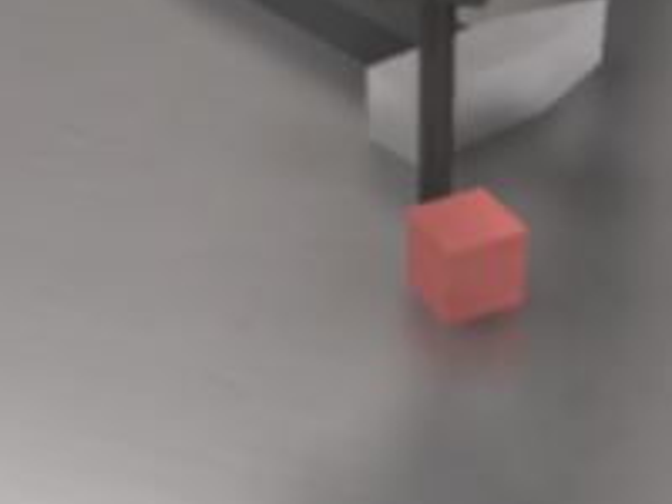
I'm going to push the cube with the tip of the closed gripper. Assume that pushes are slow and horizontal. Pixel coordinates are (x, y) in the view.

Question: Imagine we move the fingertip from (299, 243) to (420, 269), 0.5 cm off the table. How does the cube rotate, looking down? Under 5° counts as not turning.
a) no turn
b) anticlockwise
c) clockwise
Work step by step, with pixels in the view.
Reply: In the view, it goes mostly right.
The center of mass is at (464, 256). Projected to the push's height, it's at (464, 278).
The push's line passes through the center of mass.
Pushing right, through the center of mass, slides it with almost no turn.
Answer: a
